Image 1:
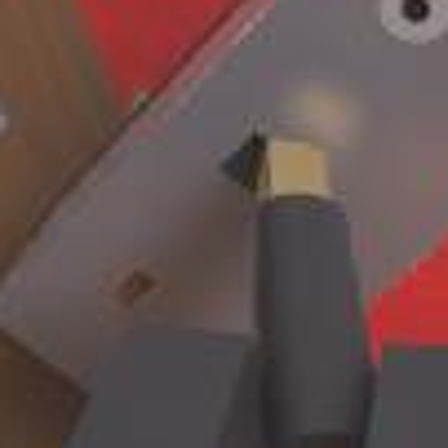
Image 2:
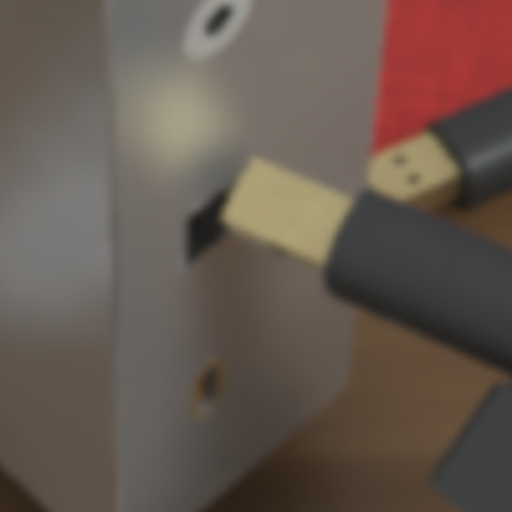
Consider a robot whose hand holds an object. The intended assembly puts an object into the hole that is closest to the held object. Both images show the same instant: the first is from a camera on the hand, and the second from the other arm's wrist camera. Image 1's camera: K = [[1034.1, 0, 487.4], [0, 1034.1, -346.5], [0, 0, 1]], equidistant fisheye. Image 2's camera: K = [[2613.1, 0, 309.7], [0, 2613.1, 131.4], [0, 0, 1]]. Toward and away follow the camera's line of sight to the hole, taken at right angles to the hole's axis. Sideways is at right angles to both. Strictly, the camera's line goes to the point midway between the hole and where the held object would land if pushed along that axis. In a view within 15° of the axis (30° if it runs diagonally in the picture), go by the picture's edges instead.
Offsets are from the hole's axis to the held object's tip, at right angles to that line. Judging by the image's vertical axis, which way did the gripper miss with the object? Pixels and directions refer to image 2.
Up
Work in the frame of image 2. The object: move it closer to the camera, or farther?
Farther
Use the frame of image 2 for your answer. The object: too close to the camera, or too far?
Too close
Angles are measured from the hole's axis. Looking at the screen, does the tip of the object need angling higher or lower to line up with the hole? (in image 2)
Higher
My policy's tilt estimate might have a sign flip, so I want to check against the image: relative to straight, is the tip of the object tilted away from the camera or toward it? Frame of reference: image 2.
The tip is tilted toward the camera.
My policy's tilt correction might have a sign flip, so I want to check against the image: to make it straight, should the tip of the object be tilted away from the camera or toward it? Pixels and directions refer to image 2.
The tip should be tilted away from the camera.
